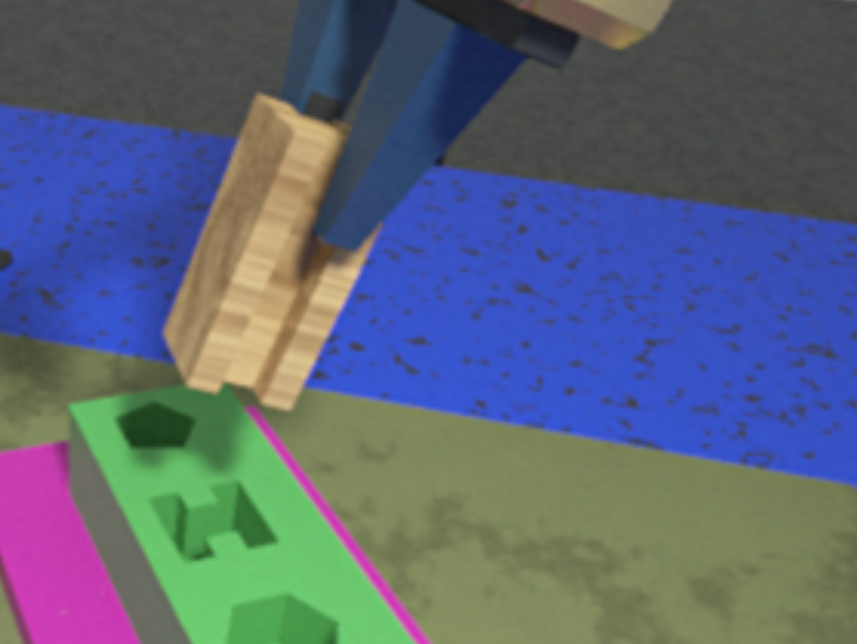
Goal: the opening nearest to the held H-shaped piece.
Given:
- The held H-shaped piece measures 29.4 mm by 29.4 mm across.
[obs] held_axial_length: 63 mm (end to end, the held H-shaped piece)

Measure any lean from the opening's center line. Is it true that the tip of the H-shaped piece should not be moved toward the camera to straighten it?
Yes
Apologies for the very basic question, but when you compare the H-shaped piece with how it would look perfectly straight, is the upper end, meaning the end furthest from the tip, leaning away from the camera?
Yes
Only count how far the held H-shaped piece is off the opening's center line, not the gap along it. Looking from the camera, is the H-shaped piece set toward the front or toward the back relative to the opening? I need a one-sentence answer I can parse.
It is set toward the front.
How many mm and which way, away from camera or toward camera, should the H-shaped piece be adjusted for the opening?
7.4 mm away from the camera.
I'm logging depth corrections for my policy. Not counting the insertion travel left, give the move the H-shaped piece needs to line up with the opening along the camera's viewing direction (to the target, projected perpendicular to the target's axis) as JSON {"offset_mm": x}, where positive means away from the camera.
{"offset_mm": 7.4}
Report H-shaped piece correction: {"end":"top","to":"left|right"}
{"end":"top","to":"left"}
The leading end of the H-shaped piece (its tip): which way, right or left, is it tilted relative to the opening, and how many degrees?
Left, 17°
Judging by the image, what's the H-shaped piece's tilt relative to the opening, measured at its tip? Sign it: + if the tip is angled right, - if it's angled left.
-17°
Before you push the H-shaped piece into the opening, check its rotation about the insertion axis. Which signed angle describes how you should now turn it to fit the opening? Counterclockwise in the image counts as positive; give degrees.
+9°
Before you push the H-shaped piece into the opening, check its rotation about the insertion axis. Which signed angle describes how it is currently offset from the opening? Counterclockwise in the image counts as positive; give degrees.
-9°
